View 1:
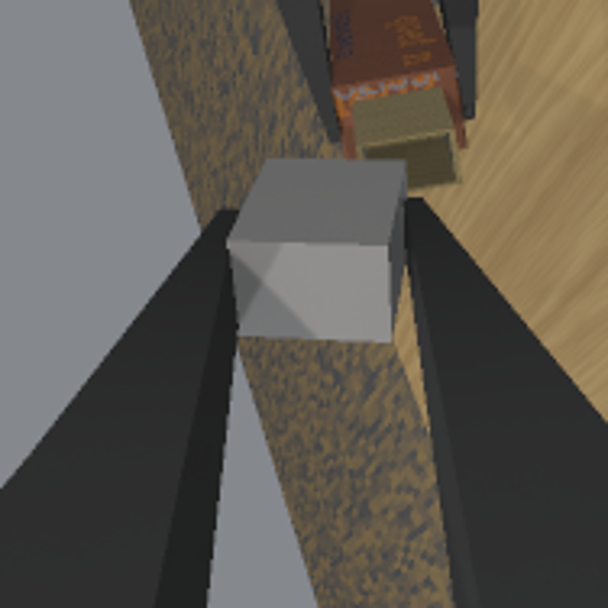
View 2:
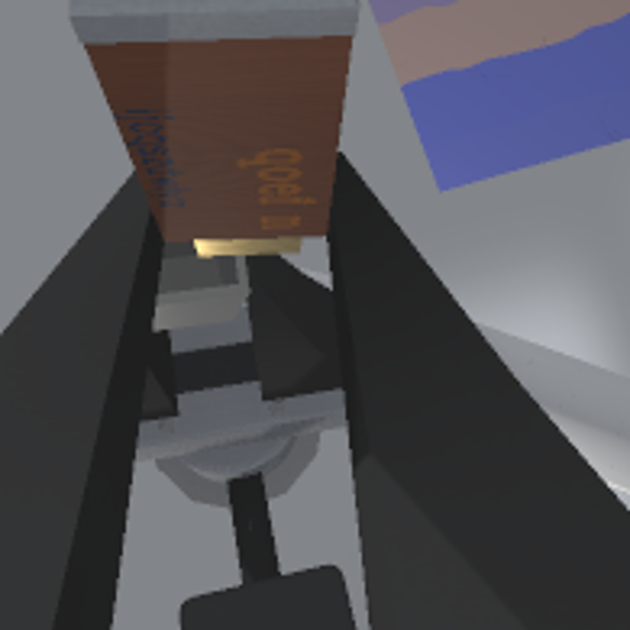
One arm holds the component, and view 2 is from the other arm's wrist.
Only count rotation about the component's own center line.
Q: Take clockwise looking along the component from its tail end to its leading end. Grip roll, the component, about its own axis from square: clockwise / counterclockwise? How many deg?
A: 0°
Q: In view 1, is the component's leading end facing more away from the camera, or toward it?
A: Away
